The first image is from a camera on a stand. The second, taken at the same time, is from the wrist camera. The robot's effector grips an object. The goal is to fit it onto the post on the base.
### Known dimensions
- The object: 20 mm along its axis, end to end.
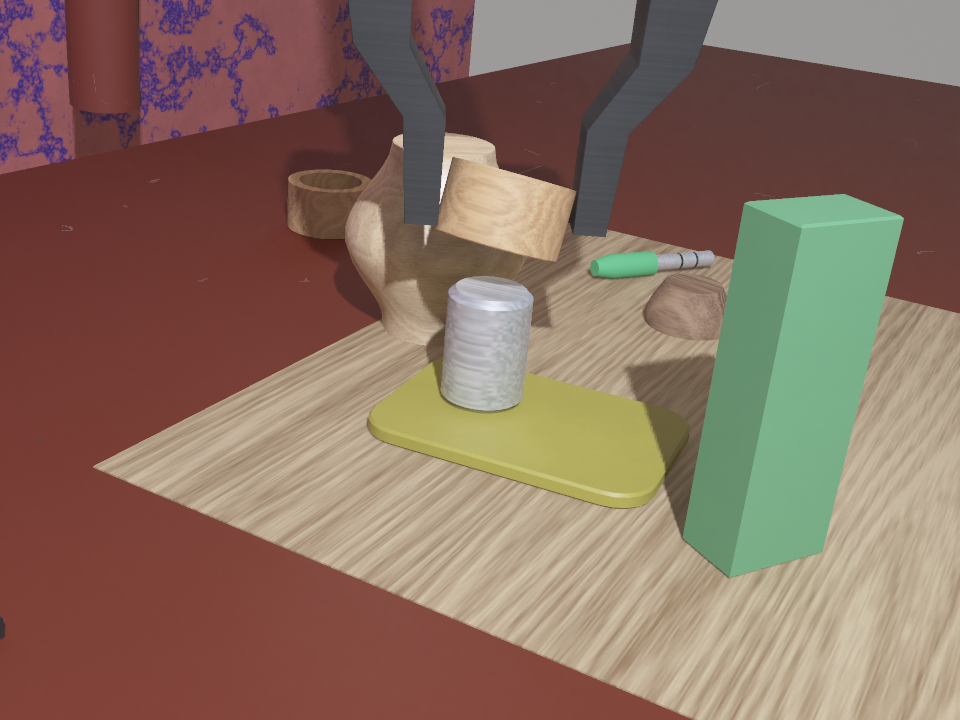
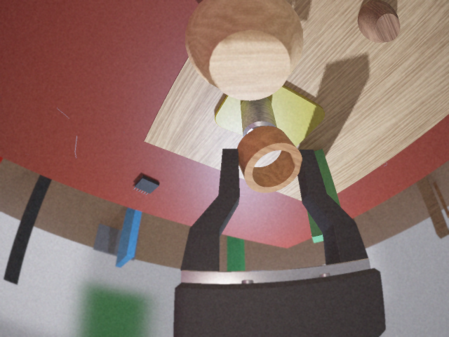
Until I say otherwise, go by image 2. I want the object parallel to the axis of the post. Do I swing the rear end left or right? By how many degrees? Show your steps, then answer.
Leading end at [262, 150]
10 mm back along its center line: [268, 159]
If it were straight, that would be at [264, 162]
The difference has a component of 4.1 px right
At about 1.66 px/mm, that's 4.1 / 1.66 = 2.5 mm
Its rear end leans asin(2.5 / 10) = 14° that way, so its leading end points left
Answer: left, 14 degrees
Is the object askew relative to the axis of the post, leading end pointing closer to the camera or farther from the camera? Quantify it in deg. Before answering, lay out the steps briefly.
Leading end at [262, 150]
10 mm back along its center line: [268, 159]
If it were straight, that would be at [264, 162]
The difference has a component of 2.0 px closer to the camera
At about 1.05 px/mm, that's 2.0 / 1.05 = 1.9 mm
Its rear end leans asin(1.9 / 10) = 11° that way, so its leading end points farther from the camera
Answer: farther, 11 degrees
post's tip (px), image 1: [491, 288]
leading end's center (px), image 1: [495, 245]
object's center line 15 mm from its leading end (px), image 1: [509, 191]
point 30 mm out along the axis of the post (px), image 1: [501, 184]
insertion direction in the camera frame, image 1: [-0.08, 0.91, 0.40]
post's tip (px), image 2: [260, 136]
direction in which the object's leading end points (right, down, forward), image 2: [-0.20, -0.60, 0.77]
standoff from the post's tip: 12.6 mm
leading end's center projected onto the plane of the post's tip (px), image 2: [260, 136]
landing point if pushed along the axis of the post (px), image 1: [491, 287]
